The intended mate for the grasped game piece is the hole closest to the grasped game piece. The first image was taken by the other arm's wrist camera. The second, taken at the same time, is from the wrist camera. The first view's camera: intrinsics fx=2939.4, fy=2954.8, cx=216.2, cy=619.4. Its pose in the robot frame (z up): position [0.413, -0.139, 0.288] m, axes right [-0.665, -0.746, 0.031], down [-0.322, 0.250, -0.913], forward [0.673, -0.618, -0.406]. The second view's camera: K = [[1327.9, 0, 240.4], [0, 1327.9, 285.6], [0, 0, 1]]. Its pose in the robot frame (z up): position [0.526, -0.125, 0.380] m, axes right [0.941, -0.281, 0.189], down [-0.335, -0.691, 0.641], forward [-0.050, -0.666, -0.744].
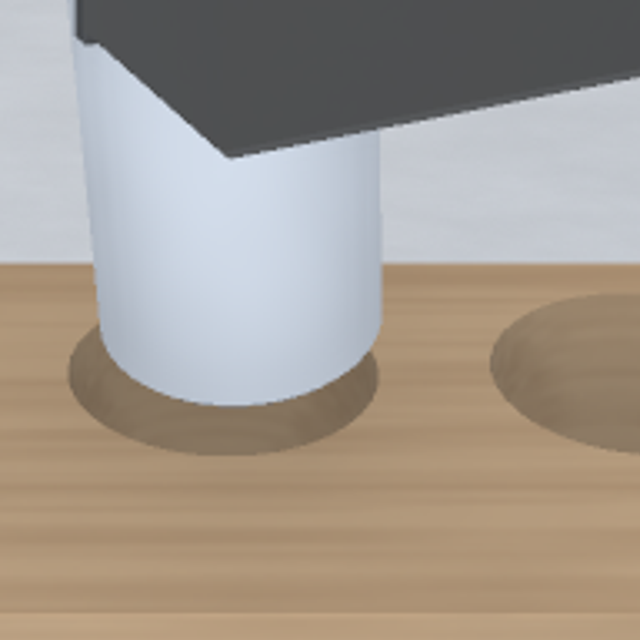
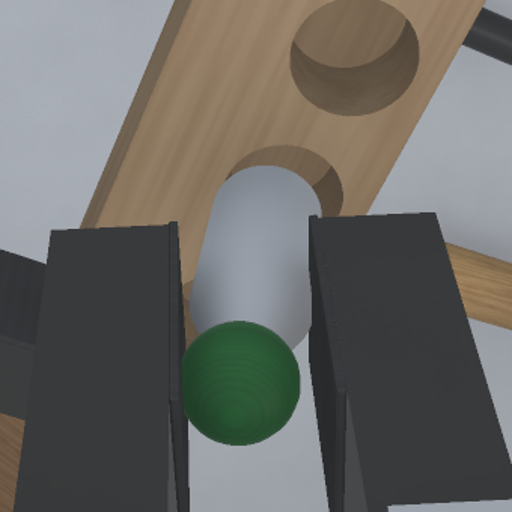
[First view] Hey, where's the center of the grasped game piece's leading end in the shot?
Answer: [241, 322]
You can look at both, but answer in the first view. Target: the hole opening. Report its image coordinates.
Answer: [223, 370]
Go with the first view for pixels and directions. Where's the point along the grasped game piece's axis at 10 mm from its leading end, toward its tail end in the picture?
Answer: [232, 166]
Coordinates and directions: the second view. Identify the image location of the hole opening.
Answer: [282, 198]
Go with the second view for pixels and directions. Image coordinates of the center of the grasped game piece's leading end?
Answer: [267, 214]
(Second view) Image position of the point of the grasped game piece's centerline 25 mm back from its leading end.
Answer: [252, 301]
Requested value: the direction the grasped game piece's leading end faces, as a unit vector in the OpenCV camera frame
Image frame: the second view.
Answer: [0.09, -0.47, 0.88]
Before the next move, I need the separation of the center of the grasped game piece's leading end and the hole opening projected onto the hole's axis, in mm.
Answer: 4.3
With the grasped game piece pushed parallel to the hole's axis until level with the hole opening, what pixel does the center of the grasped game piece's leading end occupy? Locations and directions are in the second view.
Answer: [266, 198]
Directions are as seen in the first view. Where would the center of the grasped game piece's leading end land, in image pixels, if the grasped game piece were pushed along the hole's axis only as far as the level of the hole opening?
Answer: [239, 390]
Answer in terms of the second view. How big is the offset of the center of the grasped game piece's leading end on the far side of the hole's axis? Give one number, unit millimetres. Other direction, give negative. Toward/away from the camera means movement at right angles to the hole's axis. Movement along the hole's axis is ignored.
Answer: -0.1
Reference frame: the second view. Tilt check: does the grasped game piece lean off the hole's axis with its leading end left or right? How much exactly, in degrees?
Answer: 4.9° right
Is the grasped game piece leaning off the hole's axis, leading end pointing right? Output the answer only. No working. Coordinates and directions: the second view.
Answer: yes
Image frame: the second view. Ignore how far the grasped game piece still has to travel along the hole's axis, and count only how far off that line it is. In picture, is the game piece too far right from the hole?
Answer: No
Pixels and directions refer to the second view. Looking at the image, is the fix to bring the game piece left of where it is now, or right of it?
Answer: The fix is to bring it right.
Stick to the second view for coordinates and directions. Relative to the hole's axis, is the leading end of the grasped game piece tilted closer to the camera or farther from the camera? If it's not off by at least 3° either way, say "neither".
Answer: farther
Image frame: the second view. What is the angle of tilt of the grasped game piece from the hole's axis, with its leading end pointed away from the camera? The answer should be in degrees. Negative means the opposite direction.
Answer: 6.8
